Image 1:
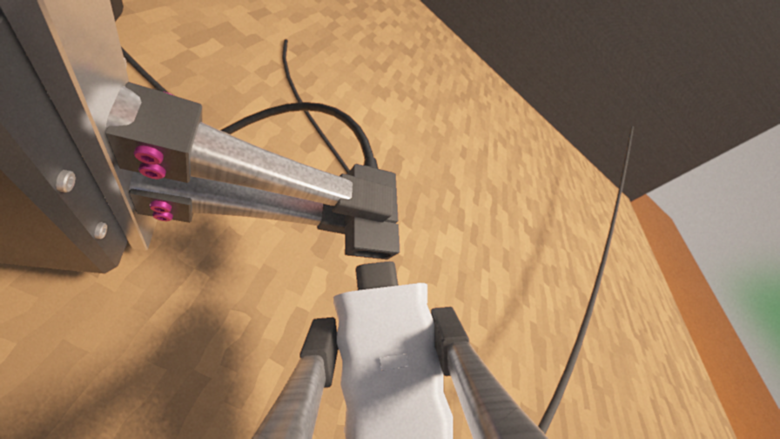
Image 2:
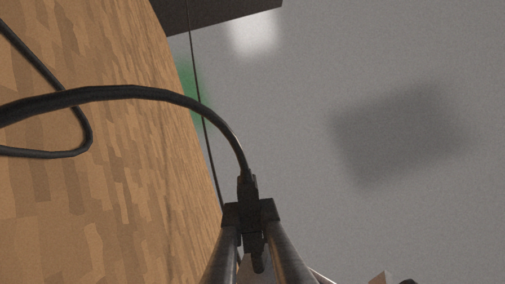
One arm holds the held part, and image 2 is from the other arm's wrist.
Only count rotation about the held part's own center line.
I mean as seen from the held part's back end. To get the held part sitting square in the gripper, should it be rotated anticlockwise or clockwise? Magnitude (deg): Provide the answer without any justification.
Anticlockwise, 8.6°
